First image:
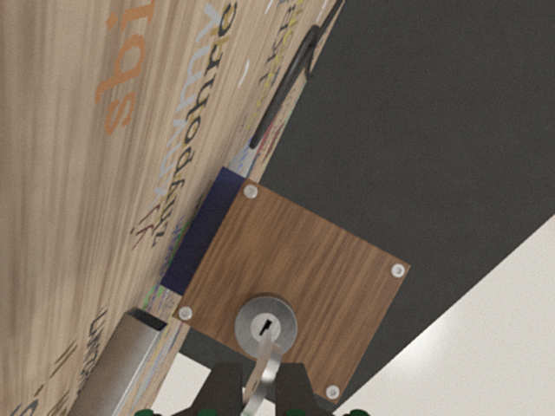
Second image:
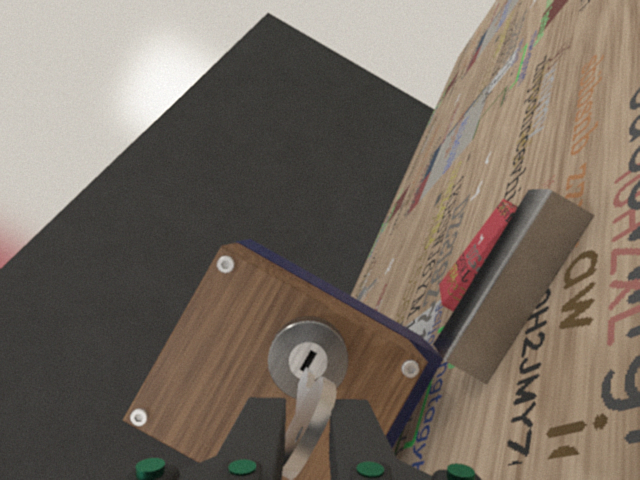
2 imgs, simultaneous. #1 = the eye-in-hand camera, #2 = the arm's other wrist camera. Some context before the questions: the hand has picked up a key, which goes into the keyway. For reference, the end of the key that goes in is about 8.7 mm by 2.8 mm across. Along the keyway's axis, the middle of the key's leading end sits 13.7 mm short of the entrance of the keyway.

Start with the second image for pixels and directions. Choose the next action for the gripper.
It's lined up and straight, so slide it straight in.
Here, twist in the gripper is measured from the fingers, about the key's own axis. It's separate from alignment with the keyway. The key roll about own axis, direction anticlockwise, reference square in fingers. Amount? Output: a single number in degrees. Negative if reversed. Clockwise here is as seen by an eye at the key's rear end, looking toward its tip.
-28
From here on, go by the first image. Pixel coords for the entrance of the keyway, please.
(265, 328)
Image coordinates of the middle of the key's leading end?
(264, 337)
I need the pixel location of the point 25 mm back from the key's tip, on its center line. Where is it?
(262, 357)
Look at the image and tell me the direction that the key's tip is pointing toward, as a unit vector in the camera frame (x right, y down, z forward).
[0.00, 0.00, 1.00]
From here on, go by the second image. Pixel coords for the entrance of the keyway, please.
(308, 361)
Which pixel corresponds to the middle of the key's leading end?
(307, 372)
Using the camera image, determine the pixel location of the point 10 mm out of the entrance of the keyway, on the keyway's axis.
(307, 369)
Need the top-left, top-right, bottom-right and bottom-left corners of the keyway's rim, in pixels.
(310, 349), (317, 353), (305, 373), (299, 369)
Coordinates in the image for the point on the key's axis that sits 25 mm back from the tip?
(307, 397)
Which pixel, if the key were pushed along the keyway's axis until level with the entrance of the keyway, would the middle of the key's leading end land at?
(308, 361)
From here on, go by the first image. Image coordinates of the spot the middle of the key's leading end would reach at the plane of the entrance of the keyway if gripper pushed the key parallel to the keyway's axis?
(265, 328)
